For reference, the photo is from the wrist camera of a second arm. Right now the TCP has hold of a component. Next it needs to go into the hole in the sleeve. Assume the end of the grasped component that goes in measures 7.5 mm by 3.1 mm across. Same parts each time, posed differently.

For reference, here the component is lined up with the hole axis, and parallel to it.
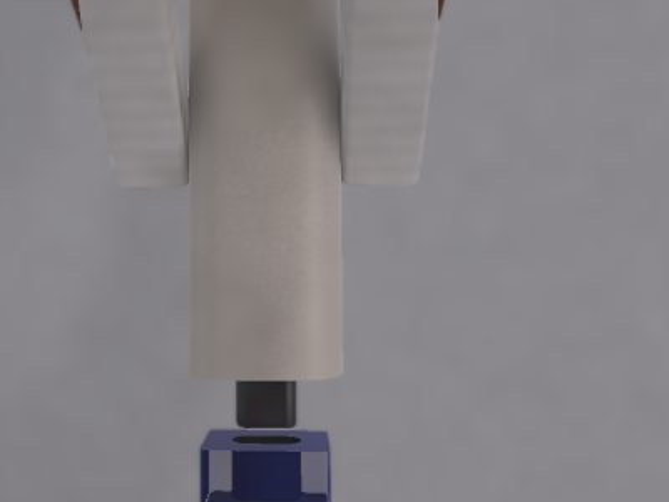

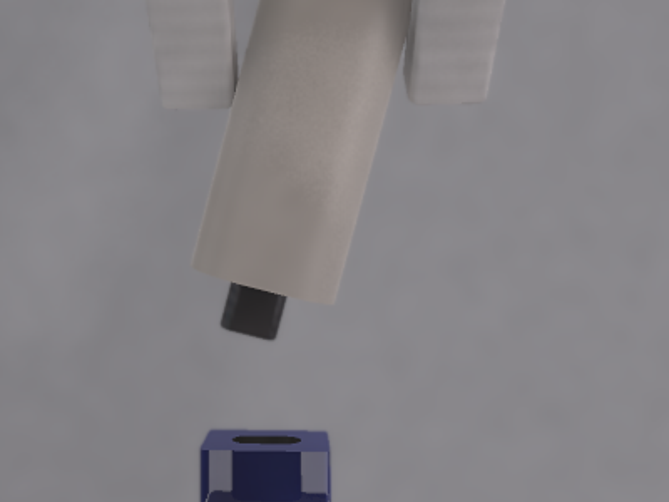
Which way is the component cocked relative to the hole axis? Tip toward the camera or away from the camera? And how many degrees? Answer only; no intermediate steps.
Away, 5°
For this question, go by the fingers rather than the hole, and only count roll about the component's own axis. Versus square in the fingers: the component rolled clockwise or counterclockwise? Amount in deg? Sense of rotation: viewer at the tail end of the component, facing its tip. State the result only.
Counterclockwise, 8°
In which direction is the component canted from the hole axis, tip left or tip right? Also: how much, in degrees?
Left, 15°
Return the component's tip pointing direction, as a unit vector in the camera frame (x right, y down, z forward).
[-0.25, 0.97, 0.05]

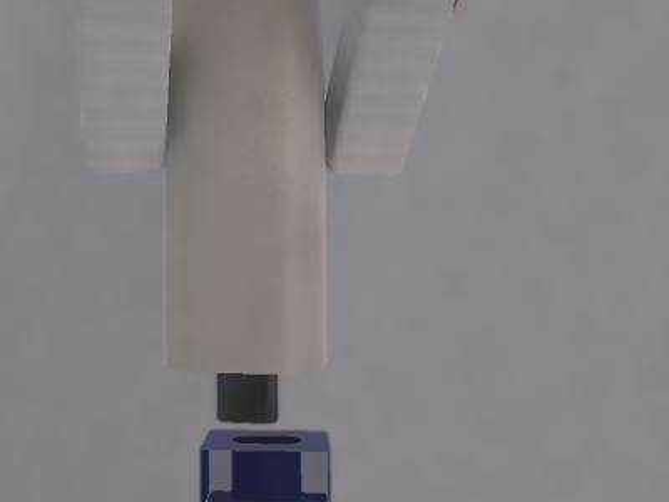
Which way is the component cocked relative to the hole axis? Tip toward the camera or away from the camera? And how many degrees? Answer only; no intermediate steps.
0°
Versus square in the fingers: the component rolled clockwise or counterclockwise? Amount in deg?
Clockwise, 21°
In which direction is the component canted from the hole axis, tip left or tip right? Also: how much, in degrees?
0°
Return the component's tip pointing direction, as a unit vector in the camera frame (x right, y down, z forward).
[0.00, 1.00, -0.04]

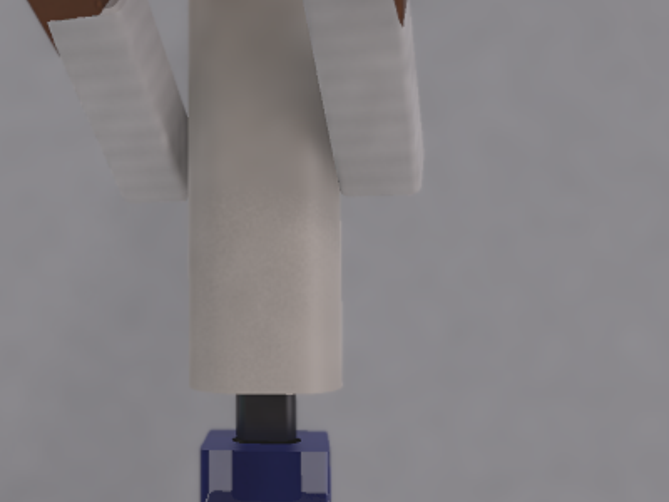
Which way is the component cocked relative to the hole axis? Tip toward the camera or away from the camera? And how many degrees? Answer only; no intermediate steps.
0°
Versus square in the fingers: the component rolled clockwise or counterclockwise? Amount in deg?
Counterclockwise, 14°
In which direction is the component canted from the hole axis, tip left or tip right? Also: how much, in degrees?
0°
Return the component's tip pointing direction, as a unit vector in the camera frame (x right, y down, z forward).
[0.00, 1.00, -0.04]

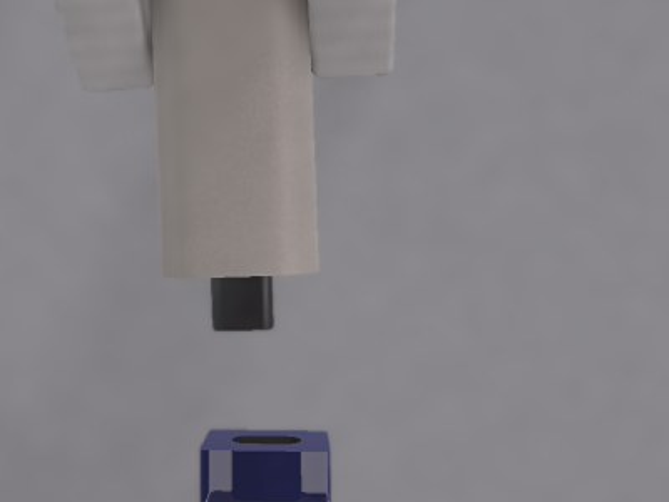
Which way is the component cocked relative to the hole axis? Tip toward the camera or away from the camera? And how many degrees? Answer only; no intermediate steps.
Away, 2°
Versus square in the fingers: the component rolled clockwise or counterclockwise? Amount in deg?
Counterclockwise, 2°
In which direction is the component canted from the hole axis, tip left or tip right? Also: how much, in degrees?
Right, 2°
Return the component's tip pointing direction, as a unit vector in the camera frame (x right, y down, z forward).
[0.04, 1.00, 0.00]

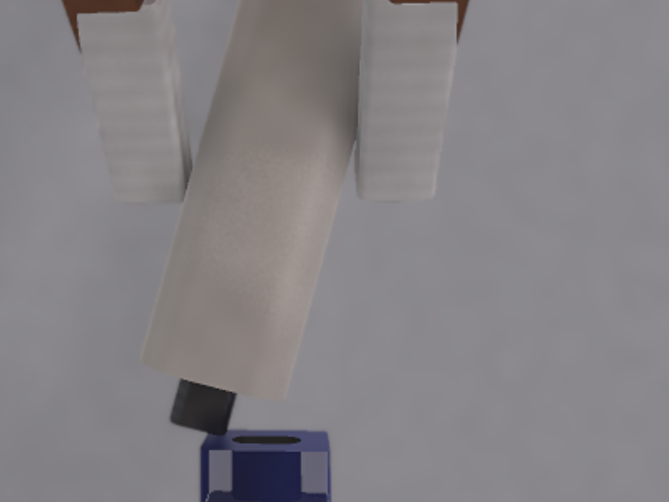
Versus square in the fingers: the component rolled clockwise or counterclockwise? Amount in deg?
Counterclockwise, 11°
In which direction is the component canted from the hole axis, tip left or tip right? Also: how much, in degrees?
Left, 16°
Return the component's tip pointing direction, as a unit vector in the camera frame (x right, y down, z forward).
[-0.26, 0.96, -0.04]

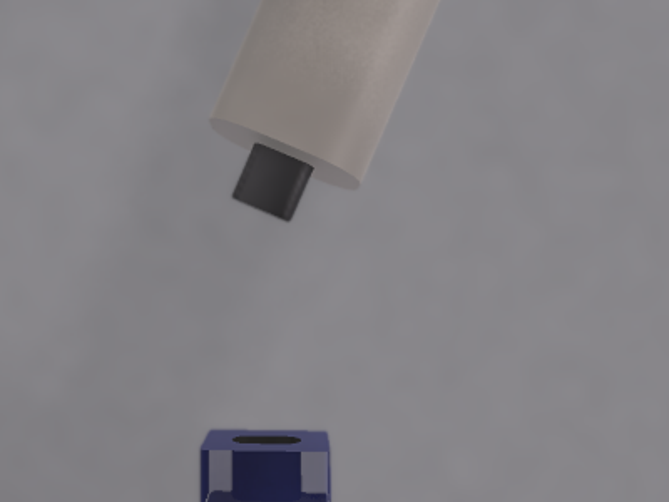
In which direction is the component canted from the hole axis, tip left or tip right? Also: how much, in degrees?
Left, 24°
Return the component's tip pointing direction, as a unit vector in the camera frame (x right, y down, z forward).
[-0.40, 0.92, -0.03]

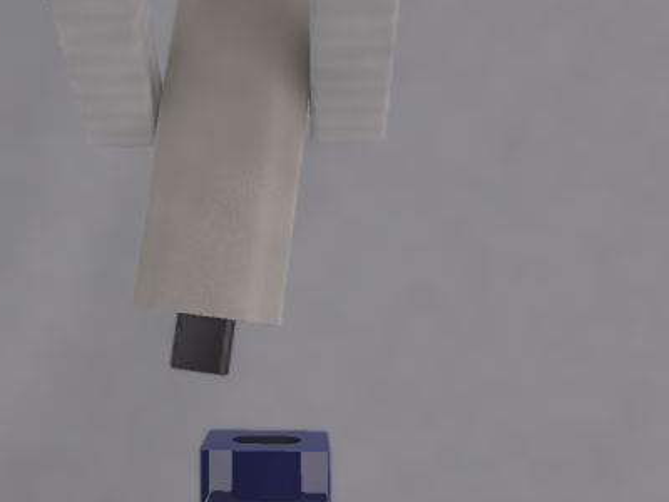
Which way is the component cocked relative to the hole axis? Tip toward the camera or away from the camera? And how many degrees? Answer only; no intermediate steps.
Toward, 5°
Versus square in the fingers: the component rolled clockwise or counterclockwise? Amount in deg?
0°
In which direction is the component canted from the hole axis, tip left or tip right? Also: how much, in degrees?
Left, 8°
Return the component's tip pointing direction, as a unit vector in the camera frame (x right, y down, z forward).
[-0.13, 0.98, -0.13]
